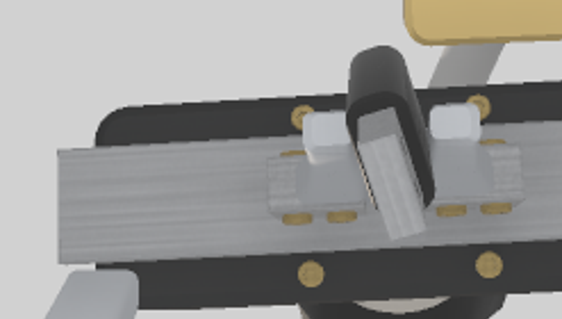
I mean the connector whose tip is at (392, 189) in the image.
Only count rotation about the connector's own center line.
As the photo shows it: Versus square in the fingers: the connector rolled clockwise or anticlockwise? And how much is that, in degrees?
anticlockwise, 14°
